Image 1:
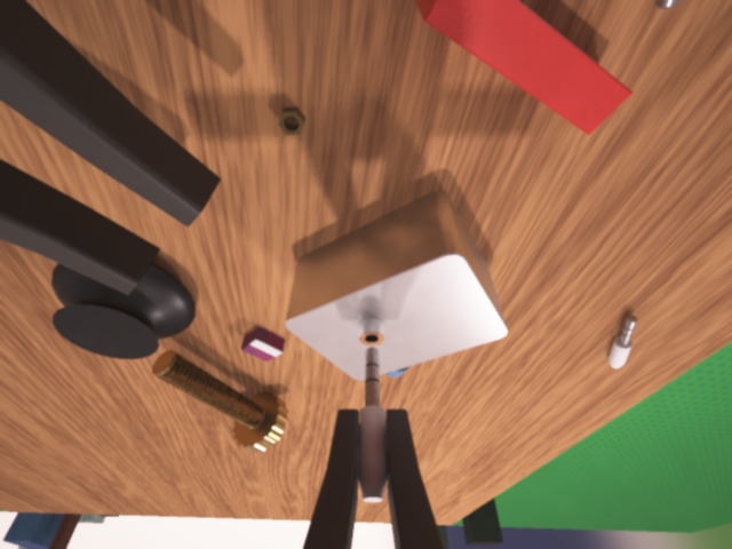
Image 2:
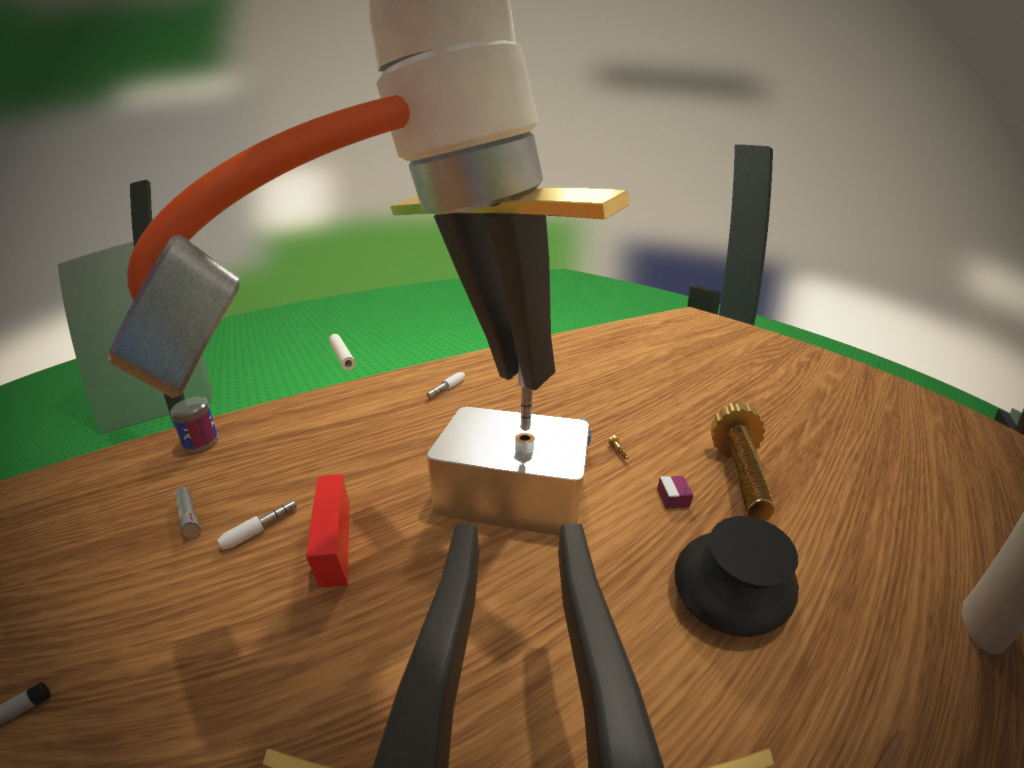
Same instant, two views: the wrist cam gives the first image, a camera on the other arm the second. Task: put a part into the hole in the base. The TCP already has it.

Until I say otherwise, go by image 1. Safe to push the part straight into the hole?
Yes. It's lined up and straight, so guide it straight in.
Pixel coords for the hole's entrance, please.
[371, 338]
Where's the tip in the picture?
[372, 349]
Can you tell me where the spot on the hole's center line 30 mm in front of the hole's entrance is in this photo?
[372, 397]
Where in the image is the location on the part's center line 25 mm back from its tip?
[372, 399]
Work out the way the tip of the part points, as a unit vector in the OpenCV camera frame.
[0.01, -0.72, 0.69]
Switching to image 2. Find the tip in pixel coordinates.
[525, 429]
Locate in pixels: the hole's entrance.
[524, 437]
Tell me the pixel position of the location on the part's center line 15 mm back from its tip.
[526, 407]
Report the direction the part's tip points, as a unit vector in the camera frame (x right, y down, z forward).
[-0.02, 0.91, 0.41]
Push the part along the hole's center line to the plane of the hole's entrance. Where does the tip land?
[525, 437]
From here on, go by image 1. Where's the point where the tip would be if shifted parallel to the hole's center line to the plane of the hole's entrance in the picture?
[371, 338]
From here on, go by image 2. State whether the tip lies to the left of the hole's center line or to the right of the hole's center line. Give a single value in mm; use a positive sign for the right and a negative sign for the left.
0.0
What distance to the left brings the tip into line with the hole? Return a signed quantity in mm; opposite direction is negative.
0.0
